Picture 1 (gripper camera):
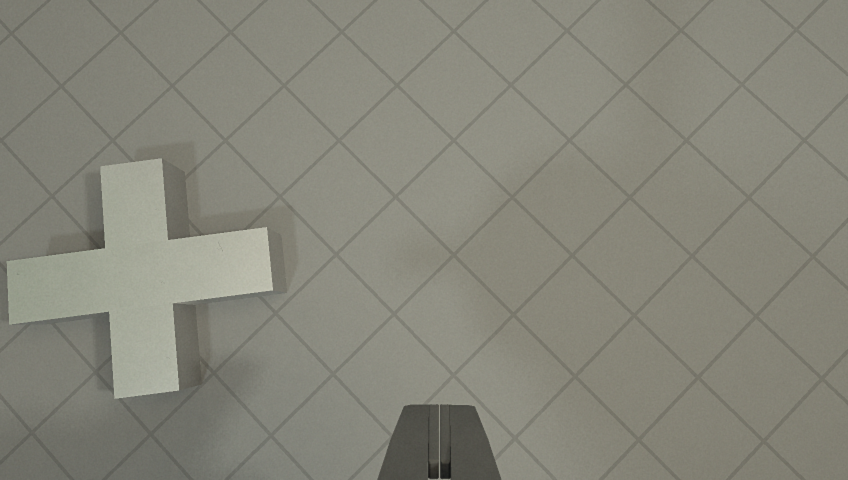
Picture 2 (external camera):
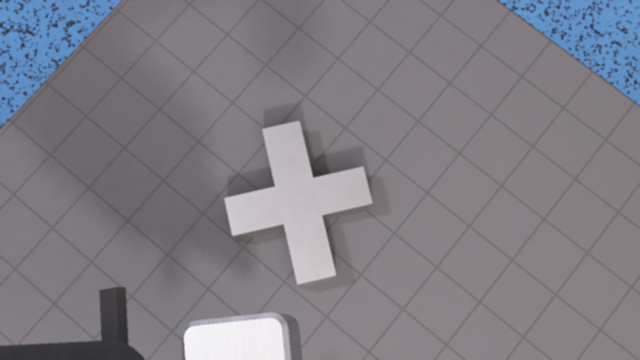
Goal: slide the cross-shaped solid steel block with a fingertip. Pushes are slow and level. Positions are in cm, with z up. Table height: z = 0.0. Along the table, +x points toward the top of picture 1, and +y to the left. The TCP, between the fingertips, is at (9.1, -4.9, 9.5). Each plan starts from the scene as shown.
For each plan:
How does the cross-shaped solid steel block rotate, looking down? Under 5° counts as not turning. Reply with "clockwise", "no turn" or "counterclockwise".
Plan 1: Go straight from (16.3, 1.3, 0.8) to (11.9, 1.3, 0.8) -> clockwise
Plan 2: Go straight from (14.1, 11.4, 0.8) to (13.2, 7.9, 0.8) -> counterclockwise
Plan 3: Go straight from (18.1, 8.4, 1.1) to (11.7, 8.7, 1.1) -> counterclockwise
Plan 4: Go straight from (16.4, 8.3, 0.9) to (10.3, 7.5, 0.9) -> counterclockwise
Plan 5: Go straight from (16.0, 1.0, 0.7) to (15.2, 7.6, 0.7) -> counterclockwise
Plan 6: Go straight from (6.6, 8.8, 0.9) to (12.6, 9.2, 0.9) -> clockwise
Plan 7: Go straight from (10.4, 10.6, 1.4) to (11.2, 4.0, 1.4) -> counterclockwise
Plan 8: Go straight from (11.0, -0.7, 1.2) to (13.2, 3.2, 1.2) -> counterclockwise
